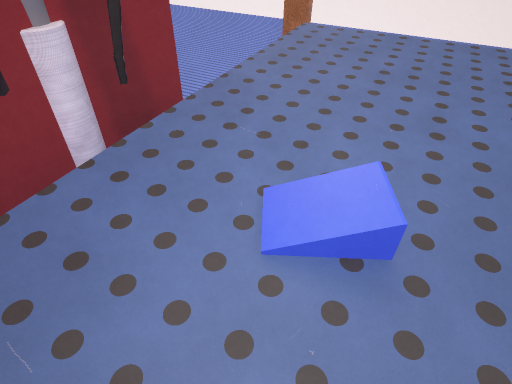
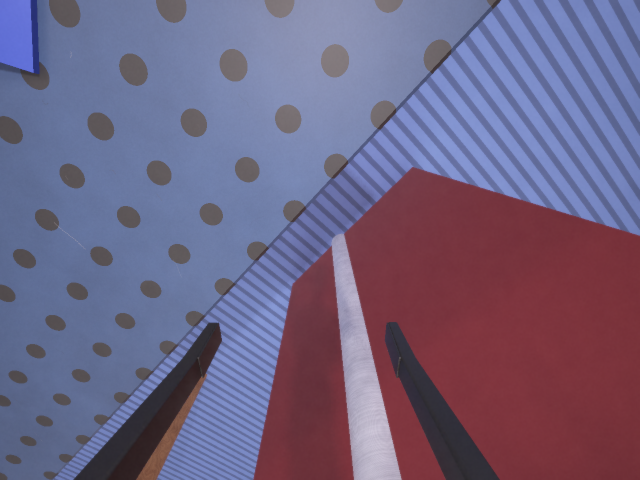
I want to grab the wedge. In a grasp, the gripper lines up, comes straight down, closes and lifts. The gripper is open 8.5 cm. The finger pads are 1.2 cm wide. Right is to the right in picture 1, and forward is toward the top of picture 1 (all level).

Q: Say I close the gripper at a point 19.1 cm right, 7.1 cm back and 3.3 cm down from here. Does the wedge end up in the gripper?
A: No
